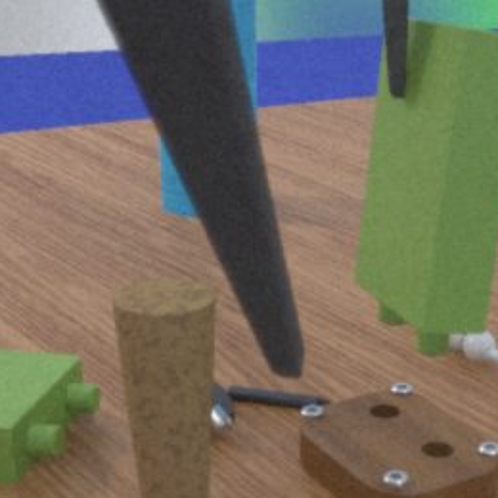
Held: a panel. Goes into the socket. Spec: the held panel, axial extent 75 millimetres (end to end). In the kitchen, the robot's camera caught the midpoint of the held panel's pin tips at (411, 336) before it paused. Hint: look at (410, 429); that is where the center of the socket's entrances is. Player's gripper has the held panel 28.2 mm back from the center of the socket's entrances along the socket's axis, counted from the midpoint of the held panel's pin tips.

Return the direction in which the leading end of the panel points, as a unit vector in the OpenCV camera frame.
[-0.15, 0.94, 0.30]
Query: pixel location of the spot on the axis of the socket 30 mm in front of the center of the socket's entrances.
(415, 325)
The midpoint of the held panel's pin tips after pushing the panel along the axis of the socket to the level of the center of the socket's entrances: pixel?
(406, 435)
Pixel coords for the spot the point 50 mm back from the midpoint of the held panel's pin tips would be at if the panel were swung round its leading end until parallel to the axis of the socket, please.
(420, 138)
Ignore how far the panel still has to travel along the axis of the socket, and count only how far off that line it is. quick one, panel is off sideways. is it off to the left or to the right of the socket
to the left
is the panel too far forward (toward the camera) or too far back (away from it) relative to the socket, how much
too far forward, 3.1 mm
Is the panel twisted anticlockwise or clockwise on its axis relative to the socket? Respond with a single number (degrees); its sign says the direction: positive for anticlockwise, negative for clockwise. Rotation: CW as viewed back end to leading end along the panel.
-12
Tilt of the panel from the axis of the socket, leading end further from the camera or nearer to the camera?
Nearer
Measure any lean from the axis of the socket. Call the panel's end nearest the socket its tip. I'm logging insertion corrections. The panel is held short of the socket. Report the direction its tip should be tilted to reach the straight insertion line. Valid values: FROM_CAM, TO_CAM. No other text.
FROM_CAM
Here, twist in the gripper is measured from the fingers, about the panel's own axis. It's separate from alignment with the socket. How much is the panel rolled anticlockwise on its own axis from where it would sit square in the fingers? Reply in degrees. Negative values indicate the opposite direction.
26
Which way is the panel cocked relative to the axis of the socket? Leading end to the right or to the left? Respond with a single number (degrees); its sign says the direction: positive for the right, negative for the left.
-5
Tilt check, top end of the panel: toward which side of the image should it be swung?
Left
